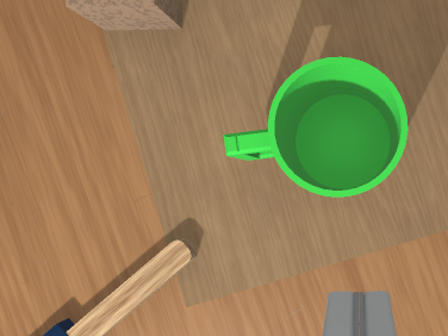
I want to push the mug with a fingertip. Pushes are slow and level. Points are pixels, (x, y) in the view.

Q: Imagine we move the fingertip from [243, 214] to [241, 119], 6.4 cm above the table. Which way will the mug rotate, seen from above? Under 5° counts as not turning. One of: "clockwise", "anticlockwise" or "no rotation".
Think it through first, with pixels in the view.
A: In the view, it goes mostly up.
The center of mass is at [331, 138]. Projected to the push's height, it's at [328, 133].
The push's line passes left of the center of mass.
Pushing up, left of the center of mass, turns it clockwise.
Answer: clockwise
